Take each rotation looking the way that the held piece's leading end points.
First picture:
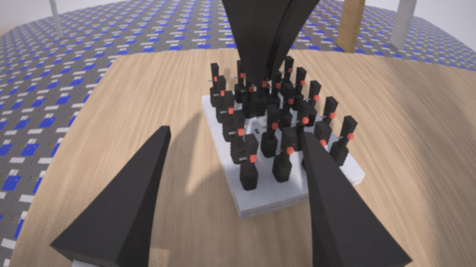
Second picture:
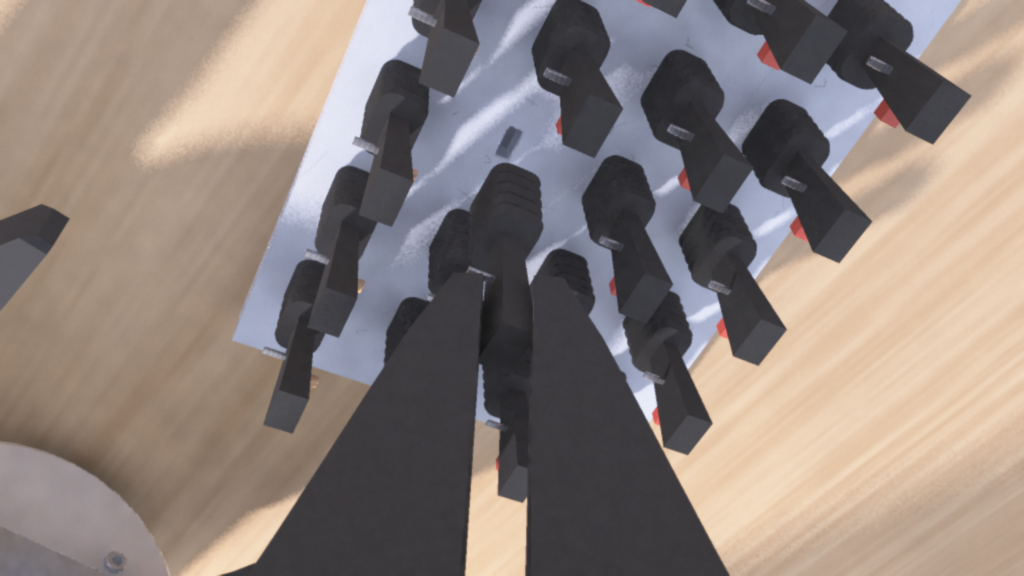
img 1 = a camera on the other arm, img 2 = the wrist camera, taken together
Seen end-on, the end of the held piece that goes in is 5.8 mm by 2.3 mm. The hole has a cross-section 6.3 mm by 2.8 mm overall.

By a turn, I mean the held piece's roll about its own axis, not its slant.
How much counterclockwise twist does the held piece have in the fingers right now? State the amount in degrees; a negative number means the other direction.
-25
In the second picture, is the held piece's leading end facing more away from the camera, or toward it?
away
